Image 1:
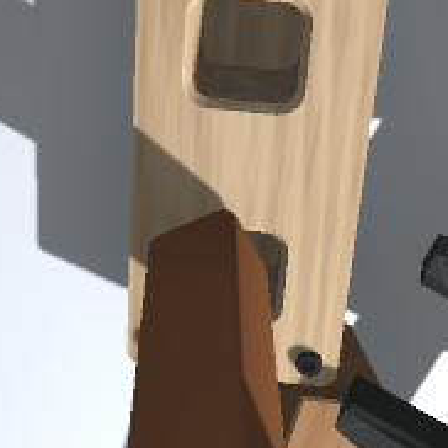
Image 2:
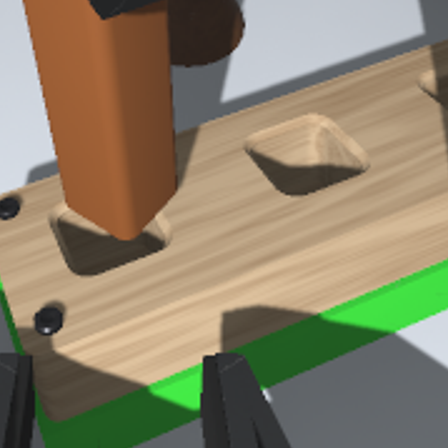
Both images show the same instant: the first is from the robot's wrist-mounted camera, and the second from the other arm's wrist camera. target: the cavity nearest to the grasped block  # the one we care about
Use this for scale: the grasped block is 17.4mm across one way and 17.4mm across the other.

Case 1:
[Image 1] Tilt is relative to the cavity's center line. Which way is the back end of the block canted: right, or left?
It's canted right.

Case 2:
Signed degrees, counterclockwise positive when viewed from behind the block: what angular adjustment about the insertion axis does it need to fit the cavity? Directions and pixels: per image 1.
-29.7

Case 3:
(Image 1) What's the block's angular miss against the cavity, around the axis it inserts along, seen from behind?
29.7 degrees counterclockwise

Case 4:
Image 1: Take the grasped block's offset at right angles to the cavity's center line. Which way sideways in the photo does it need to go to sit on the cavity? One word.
right

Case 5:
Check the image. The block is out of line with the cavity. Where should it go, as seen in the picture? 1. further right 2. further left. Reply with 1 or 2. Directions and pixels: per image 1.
1

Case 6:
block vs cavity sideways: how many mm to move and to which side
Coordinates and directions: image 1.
4 mm, right

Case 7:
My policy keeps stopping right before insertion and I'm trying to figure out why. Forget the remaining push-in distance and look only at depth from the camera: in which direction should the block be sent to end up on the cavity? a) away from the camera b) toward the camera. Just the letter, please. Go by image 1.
a

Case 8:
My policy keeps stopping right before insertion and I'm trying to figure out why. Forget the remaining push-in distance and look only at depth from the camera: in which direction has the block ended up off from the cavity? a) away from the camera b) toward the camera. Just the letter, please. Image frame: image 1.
b

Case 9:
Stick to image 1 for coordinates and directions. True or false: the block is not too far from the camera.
True
